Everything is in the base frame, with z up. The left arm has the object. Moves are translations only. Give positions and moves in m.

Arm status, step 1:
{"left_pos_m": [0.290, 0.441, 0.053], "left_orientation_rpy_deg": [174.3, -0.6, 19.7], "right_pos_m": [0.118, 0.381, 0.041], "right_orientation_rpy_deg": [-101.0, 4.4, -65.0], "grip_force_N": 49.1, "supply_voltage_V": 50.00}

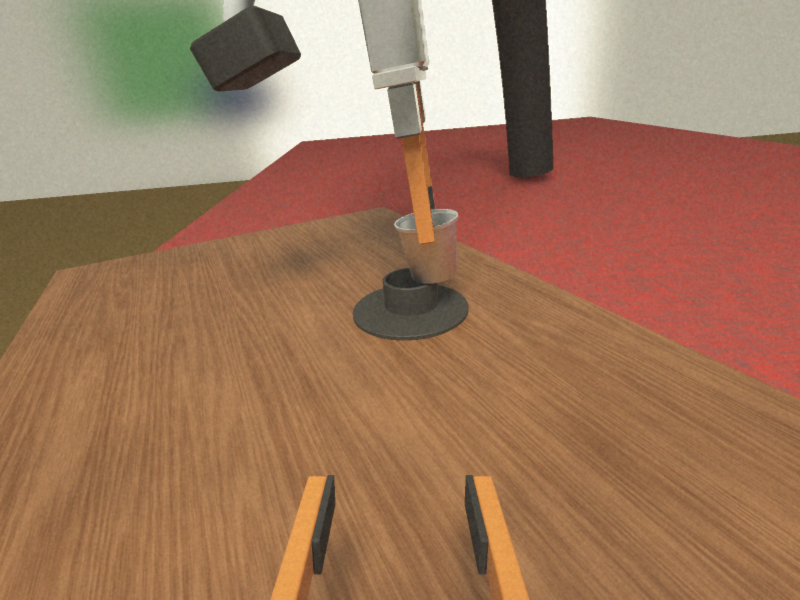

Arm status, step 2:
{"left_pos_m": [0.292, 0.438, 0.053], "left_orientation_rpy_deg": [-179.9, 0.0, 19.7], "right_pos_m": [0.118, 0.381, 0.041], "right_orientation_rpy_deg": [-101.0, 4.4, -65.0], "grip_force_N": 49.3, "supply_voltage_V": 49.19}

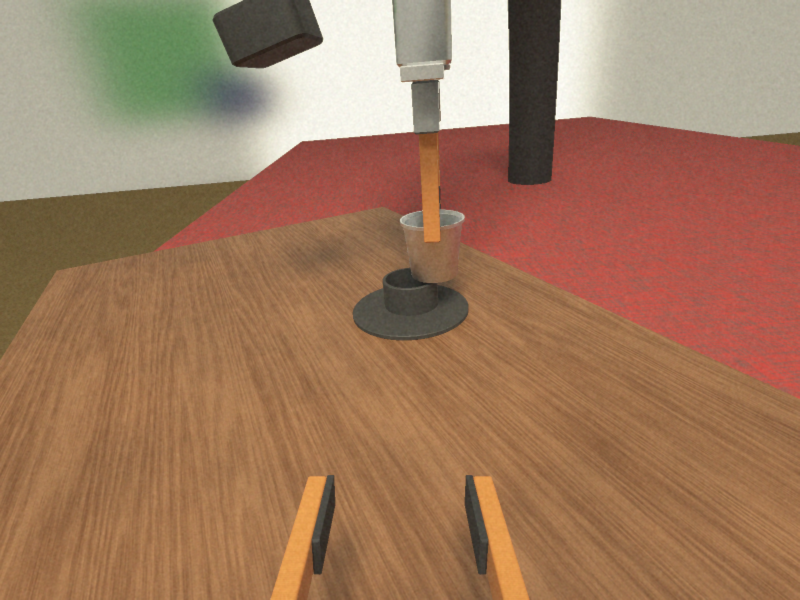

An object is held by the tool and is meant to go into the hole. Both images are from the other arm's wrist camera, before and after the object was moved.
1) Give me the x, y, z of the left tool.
[0.292, 0.438, 0.053]

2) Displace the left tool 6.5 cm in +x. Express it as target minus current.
[0.065, 0.000, 0.000]

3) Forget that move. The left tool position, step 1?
[0.290, 0.441, 0.053]

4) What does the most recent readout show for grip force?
49.3 N
